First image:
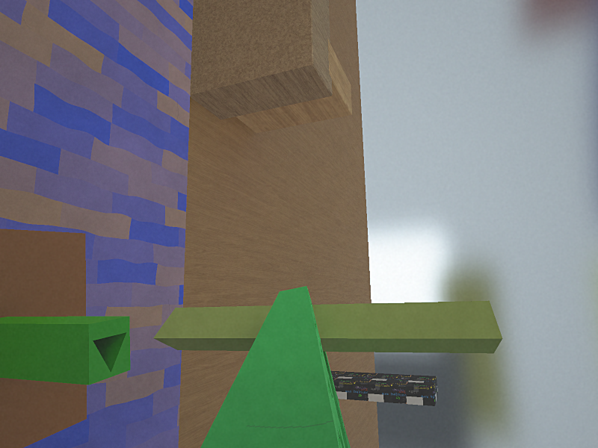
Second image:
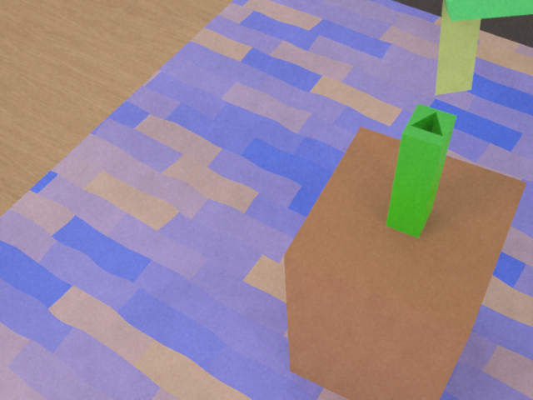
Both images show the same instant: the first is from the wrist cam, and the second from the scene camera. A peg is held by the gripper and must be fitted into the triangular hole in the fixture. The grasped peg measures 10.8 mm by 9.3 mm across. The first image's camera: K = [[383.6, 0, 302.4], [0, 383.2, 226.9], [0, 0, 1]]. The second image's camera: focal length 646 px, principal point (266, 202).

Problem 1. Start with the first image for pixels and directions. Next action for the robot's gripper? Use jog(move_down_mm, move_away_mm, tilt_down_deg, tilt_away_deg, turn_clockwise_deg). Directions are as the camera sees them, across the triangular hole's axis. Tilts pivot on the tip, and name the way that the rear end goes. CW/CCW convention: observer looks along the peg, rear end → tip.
jog(4.5, 5.8, 1, -6, 33)
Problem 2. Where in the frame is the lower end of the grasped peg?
(169, 331)
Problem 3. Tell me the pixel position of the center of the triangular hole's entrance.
(110, 348)
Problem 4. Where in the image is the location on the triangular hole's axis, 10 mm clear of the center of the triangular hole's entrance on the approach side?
(138, 349)
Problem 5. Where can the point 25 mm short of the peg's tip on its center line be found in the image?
(264, 331)
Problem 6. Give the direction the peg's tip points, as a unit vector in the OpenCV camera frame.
[-0.96, 0.07, 0.26]
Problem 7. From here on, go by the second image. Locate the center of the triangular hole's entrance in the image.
(429, 124)
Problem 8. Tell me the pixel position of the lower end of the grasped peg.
(450, 85)
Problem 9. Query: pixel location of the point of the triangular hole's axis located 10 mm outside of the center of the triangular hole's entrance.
(434, 103)
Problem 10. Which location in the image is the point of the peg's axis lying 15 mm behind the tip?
(454, 45)
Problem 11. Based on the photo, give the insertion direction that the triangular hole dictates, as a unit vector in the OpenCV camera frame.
[0.05, 0.60, 0.80]
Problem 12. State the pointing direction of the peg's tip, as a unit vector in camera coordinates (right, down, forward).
[0.14, 0.63, 0.76]
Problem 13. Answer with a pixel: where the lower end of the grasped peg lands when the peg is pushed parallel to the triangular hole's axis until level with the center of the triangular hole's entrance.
(437, 140)
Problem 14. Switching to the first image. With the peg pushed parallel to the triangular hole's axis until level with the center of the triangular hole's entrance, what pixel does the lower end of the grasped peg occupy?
(96, 330)
